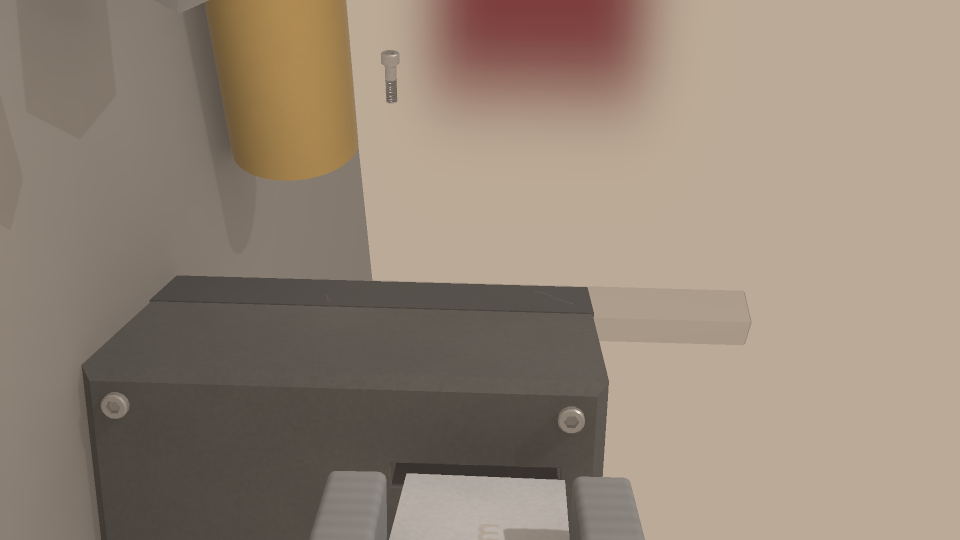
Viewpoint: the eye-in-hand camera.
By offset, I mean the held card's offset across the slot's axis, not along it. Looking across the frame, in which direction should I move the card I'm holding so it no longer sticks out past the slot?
To the left.

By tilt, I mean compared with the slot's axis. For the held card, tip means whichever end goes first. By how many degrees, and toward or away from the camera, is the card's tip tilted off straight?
2 degrees, away from the camera.
